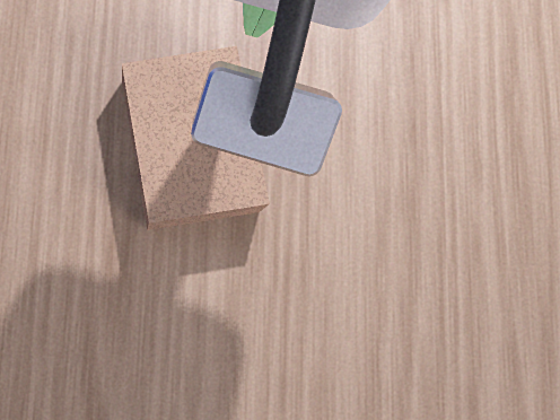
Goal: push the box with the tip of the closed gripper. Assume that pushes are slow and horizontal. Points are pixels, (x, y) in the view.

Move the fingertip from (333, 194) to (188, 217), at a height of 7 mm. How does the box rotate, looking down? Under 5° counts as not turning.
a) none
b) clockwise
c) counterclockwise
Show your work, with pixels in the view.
In the view, it goes mostly left.
The center of mass is at (191, 139). Projected to the push's height, it's at (190, 143).
The push's line passes below the center of mass.
Pushing left, below the center of mass, turns it clockwise.
Answer: b
